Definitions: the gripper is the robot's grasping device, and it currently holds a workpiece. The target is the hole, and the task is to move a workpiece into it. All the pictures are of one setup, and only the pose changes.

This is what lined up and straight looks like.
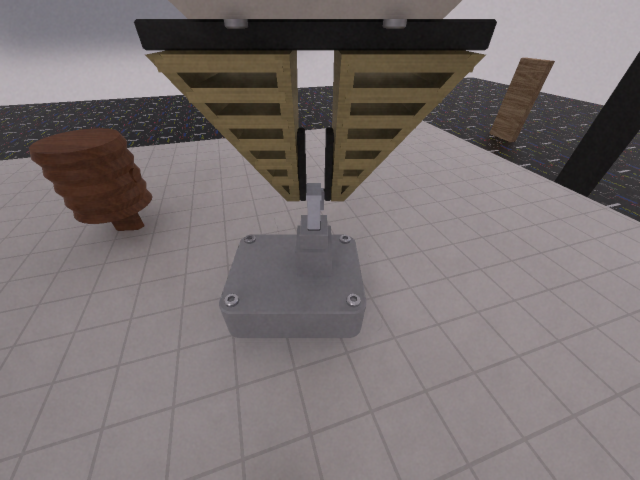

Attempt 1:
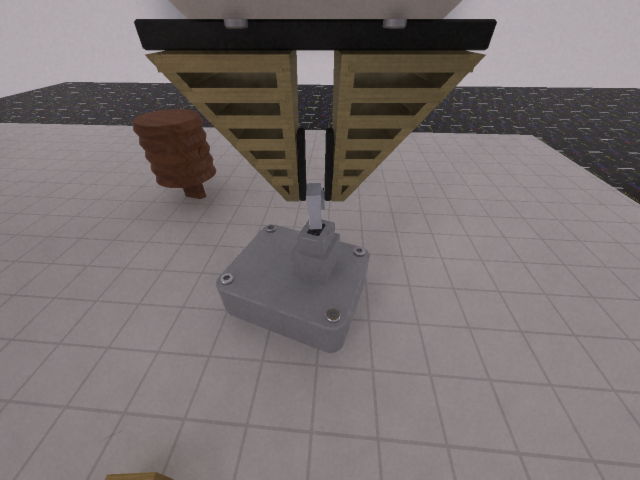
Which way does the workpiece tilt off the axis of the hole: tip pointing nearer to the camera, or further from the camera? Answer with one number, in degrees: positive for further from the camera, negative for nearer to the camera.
0

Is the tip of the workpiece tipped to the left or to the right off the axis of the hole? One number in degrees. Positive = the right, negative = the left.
3

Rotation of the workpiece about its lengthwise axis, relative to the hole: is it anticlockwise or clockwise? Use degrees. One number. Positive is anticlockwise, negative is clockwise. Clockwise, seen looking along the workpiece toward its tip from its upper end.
22

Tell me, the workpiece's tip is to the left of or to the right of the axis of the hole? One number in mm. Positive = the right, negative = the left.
-0.3

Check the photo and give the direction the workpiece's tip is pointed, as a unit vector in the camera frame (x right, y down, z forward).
[0.05, 0.75, 0.66]

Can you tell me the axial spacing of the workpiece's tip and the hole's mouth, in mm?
0.3 mm
